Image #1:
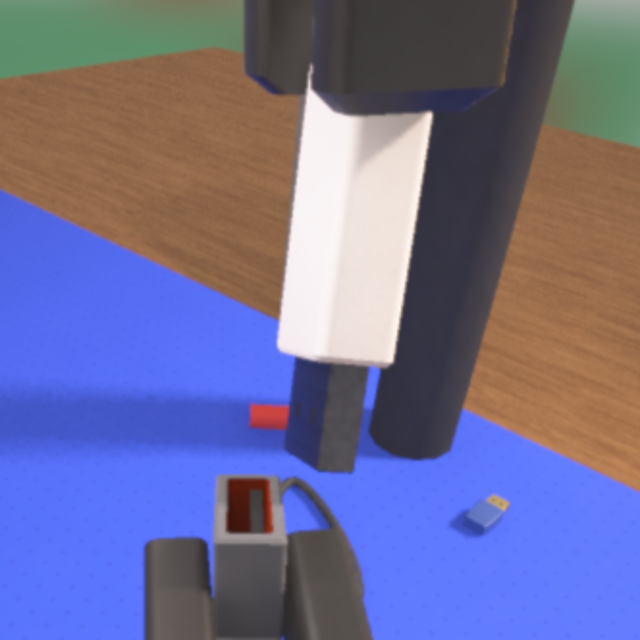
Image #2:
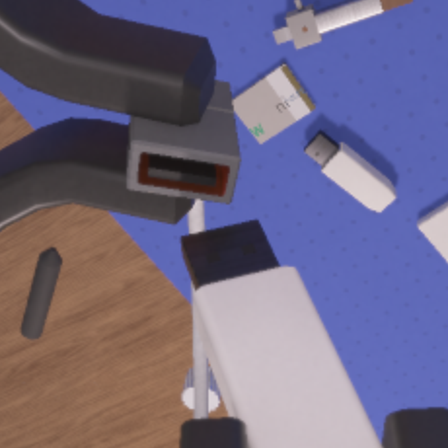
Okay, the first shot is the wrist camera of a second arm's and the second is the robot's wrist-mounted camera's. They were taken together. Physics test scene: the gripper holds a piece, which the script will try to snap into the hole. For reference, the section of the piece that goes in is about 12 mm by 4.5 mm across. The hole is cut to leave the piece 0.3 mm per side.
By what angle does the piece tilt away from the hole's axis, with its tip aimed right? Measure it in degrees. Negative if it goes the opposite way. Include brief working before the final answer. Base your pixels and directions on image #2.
Tip at [219, 237]
30 mm back along its center line: [288, 397]
If it were straight, that would be at [234, 383]
The difference has a component of 54.8 px right
At about 7.94 px/mm, that's 54.8 / 7.94 = 6.9 mm
Its back end leans asin(6.9 / 30) = 13° that way, so its tip points left
Answer: -13

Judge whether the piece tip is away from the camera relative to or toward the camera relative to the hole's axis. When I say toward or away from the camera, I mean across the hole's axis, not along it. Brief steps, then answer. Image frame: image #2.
Image #2: tip at [219, 237], hole at [183, 174]
Image #1: tip at [316, 461], hole at [248, 504]
Let g be the gap along the axis, d the offset away from image #2's camera, and s the offset to the right in image #2
s ≈ 4.5 mm
In image #2 it looks 8.9 mm out along the axis: 0.52 g + 0.86 d - 0.03 s = 8.9
In image #1 it looks 5.2 mm out along the axis: 0.87 g + 0.12 d + 0.48 s = 5.2
Solving: g = 2.2 mm, d = 9.2 mm
Answer: away

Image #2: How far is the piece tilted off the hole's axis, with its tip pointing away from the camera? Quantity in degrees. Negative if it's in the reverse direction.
-9

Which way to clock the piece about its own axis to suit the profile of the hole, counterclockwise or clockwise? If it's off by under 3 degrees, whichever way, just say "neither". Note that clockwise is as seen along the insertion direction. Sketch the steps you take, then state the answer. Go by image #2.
Across its tip, its midline runs from [180, 246] to [258, 228]
Matched to the hole, that would run from [181, 238] to [257, 236]
So it's rolled about 14° counterclockwise
Answer: clockwise

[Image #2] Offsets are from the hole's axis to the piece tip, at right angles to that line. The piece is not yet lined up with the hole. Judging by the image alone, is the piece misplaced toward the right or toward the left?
Toward the right

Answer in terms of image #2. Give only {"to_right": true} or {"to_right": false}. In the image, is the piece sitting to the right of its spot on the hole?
{"to_right": true}
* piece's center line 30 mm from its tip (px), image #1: [354, 189]
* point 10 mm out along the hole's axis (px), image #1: [250, 421]
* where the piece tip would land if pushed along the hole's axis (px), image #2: [219, 228]
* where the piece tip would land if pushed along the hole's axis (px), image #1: [315, 477]

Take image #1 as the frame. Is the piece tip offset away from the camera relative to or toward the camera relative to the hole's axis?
away

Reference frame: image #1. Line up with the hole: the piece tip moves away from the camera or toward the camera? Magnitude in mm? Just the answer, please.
toward, 7.1 mm
